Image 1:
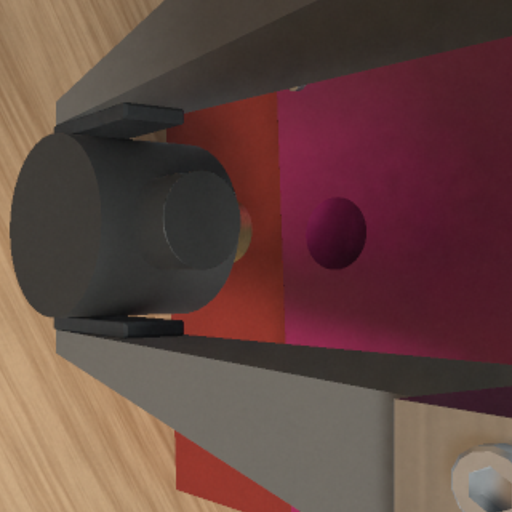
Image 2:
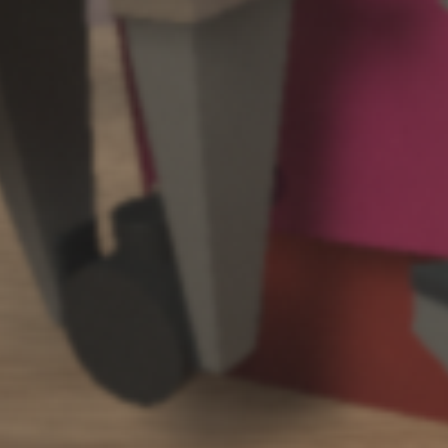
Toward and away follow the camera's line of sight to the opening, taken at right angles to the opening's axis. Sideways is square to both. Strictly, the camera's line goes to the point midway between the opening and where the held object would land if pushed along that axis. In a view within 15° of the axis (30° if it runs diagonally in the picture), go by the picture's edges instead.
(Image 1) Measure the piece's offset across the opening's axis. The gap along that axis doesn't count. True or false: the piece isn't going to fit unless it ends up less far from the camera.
True
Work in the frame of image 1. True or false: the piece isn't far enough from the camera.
False
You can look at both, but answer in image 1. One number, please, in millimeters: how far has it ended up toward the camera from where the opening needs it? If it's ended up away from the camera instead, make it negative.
-14.2 mm
